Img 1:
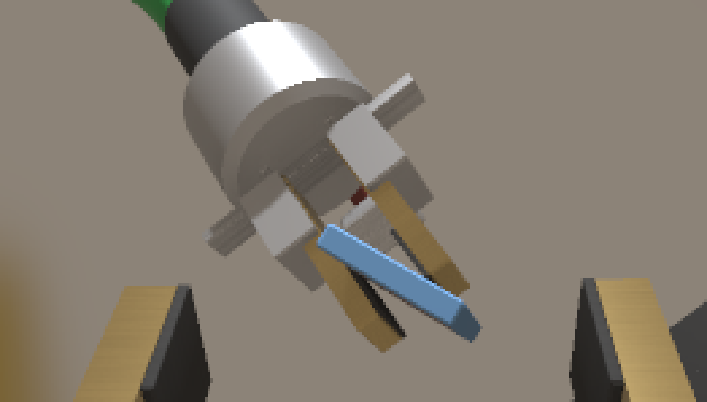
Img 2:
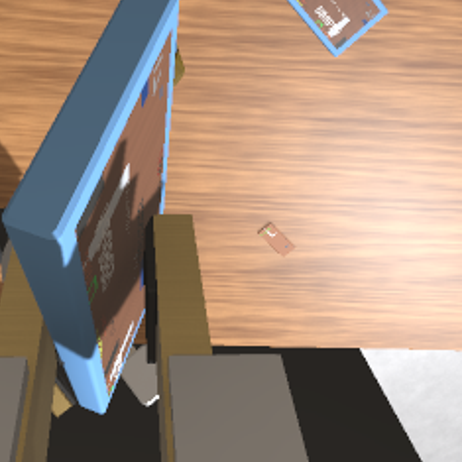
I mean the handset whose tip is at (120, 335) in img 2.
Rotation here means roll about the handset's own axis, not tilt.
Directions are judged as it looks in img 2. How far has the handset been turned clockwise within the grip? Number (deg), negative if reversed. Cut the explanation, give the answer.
+21.8
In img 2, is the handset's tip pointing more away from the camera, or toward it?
away
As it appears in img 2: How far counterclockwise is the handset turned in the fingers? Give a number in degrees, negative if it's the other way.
-21.8
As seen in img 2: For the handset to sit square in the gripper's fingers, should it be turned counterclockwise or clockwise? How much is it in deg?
21.8 degrees counterclockwise
